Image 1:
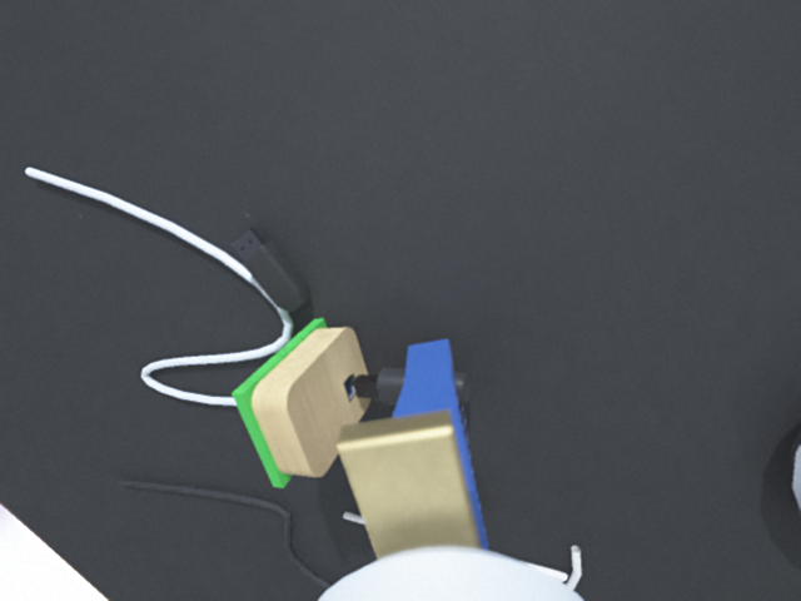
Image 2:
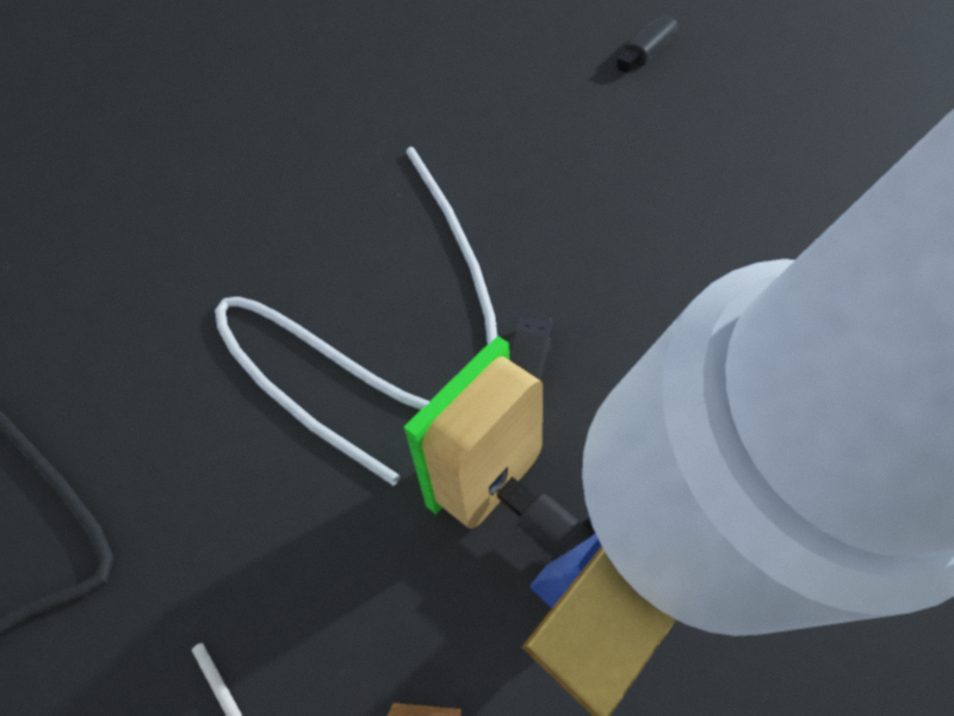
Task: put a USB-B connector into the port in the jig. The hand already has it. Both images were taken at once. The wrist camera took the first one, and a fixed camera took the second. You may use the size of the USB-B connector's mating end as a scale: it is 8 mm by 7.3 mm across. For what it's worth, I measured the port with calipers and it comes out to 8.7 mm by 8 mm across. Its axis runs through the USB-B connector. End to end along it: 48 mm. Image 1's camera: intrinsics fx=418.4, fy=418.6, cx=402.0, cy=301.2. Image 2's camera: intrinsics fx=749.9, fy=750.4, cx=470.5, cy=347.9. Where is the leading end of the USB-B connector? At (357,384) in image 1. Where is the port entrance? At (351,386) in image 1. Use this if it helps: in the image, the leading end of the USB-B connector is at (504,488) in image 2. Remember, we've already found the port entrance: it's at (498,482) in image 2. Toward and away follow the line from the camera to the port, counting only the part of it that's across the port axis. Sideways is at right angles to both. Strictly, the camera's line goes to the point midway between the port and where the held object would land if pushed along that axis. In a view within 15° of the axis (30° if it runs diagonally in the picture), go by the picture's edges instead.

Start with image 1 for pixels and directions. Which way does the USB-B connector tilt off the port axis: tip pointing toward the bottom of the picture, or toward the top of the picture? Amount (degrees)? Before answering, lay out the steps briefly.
Tip at (357,384)
30 mm back along its center line: (423,387)
If it were straight, that would be at (422,385)
The difference has a component of 1.7 px toward the bottom of the picture
At about 2.51 px/mm, that's 1.7 / 2.51 = 0.7 mm
Its tail end leans asin(0.7 / 30) = 1° that way, so its tip points toward the top of the picture
Answer: 1 deg up
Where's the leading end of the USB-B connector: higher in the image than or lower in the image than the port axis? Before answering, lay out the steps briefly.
Tip at (357,384), port at (351,386)
Gap along the axis ≈ 2.5 mm
Pushed straight in, it lands at (352,384)
Its miss has a component of 1.9 px toward the top of the picture
Scale that way ≈ 2.35 px/mm
Offset = 1.9 / 2.35 = 0.8 mm
Answer: higher
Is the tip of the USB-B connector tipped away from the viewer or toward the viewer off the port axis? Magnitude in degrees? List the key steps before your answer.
If it were straight, the USB-B connector would be seen about 60° from end-on
It's seen about 63° from end-on
Its tail end leans 63 - 60 = 3° away from the viewer, so its tip points toward the viewer
Answer: 3 deg toward
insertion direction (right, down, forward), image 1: [-0.92, 0.07, 0.40]
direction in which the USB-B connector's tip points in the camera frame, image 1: [-0.93, 0.04, 0.36]
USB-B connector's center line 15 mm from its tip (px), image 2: (537,516)
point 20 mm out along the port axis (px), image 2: (545,517)
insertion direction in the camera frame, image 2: [-0.75, -0.50, 0.43]
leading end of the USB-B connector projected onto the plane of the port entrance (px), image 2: (498,484)
